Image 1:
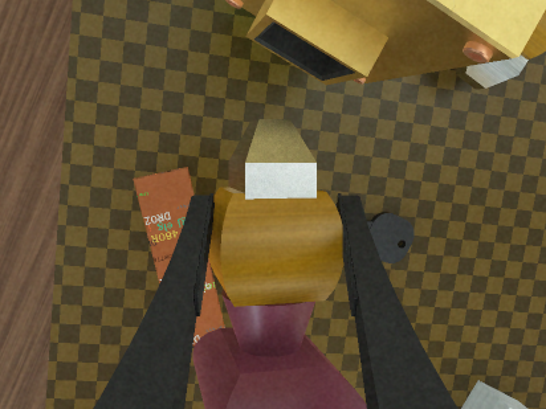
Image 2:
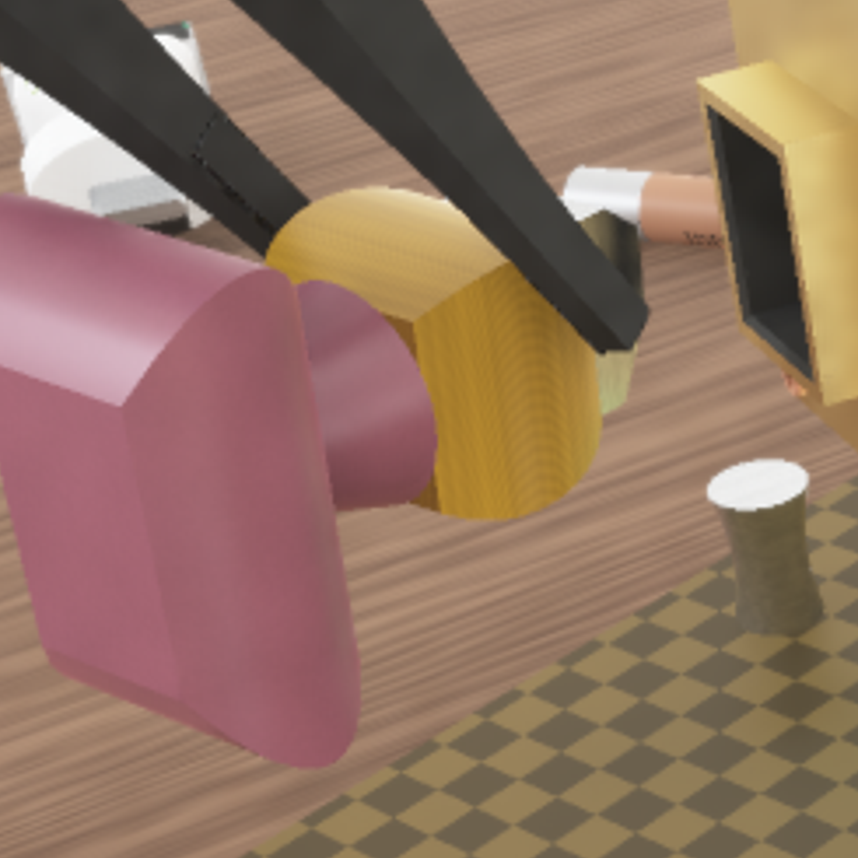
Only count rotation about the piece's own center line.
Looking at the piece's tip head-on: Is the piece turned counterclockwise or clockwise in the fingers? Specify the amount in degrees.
counterclockwise, 14 deg
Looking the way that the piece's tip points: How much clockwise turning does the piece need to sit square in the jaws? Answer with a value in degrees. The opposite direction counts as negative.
-14
